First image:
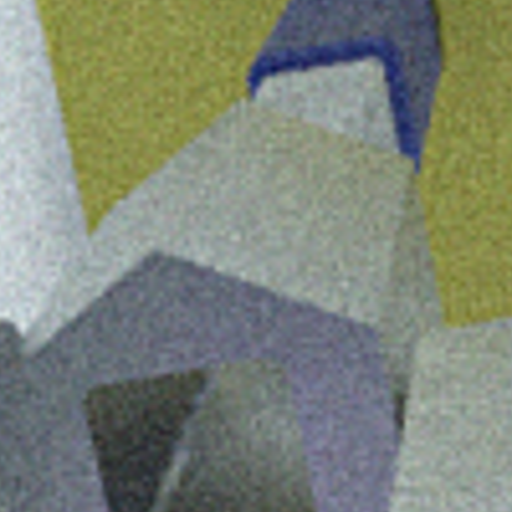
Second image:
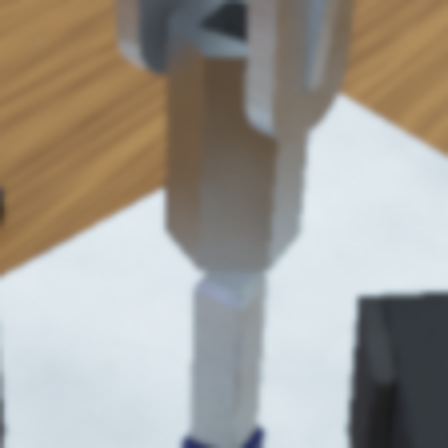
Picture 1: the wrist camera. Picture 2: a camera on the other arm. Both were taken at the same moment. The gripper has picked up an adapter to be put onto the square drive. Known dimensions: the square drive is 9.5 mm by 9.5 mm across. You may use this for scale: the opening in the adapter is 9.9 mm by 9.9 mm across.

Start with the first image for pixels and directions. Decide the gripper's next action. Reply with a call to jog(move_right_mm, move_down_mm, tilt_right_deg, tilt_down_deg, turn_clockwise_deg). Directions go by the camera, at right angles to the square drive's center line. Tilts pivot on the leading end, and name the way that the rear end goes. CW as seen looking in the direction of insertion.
jog(0.0, -0.1, 0, 0, 0)
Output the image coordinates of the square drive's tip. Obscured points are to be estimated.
(291, 236)
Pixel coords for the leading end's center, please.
(278, 270)
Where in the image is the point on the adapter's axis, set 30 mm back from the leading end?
(225, 409)
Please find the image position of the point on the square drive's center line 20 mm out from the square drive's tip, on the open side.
(261, 315)
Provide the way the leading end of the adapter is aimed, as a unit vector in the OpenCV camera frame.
[0.00, -0.31, 0.95]
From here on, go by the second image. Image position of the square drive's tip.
(231, 276)
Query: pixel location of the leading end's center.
(232, 234)
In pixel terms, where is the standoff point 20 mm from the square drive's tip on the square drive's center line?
(235, 179)
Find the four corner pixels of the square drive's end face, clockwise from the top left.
(222, 254), (263, 270), (240, 298), (198, 281)
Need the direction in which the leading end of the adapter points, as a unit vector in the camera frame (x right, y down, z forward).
[-0.02, 0.84, 0.55]
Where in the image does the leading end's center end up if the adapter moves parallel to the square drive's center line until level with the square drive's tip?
(230, 276)
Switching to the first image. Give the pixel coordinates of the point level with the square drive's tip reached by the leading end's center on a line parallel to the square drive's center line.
(291, 237)
